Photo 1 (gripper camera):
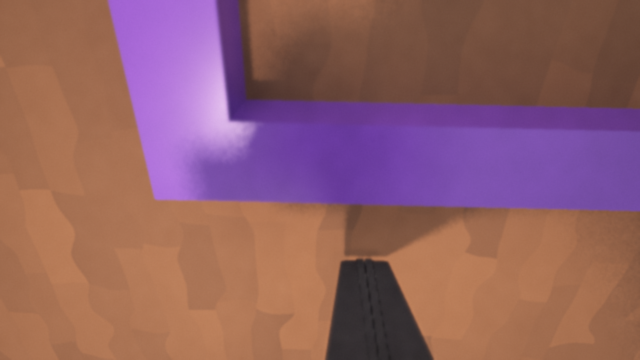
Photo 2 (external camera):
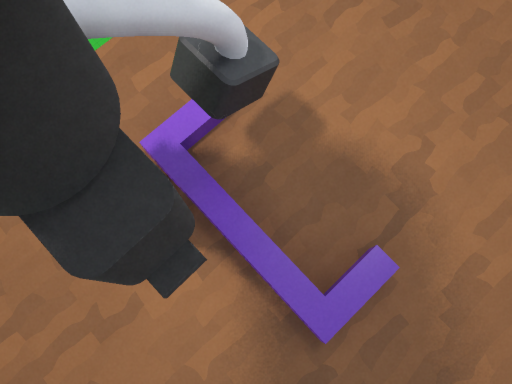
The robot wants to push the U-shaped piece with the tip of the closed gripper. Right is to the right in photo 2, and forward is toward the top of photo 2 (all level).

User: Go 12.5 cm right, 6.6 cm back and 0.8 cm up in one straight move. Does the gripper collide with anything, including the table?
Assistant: Yes.
